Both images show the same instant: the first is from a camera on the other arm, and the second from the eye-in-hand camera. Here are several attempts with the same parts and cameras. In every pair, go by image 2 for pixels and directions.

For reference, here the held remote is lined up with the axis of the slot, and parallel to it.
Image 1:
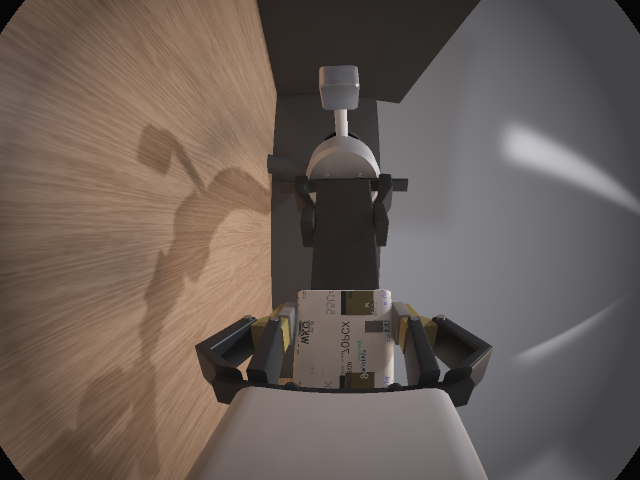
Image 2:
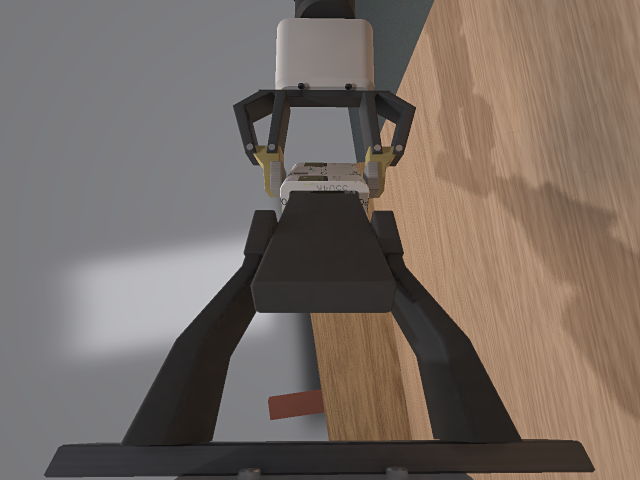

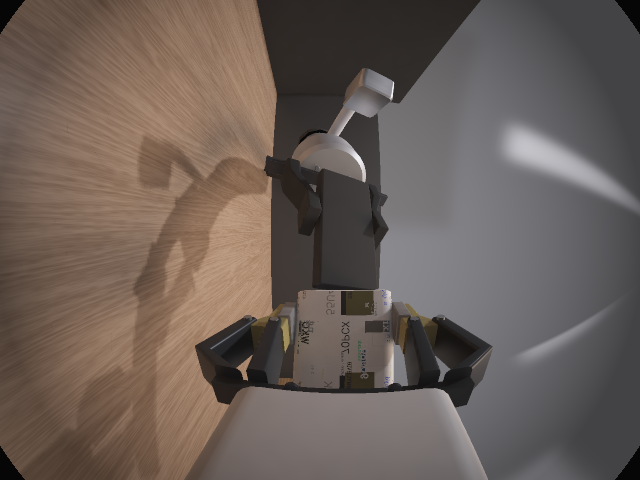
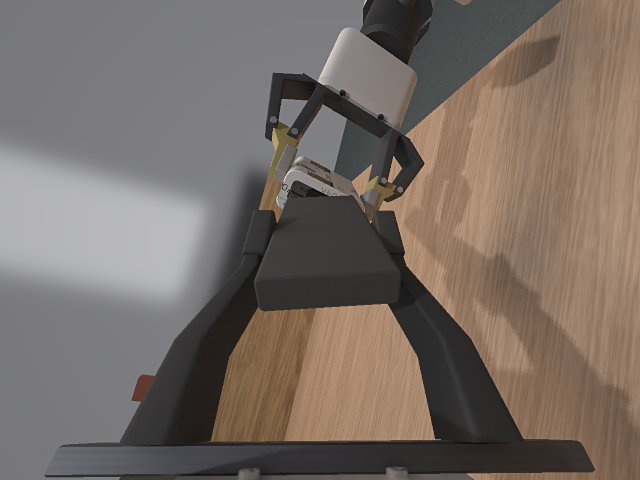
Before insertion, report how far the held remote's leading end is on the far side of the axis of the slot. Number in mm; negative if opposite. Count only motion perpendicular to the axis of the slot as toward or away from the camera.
-0.3
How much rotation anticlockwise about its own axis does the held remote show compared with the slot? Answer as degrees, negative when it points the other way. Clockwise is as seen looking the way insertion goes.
29
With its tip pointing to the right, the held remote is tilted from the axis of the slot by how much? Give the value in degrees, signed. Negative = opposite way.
-1
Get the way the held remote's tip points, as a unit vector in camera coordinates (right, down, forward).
[-0.05, -0.43, 0.90]
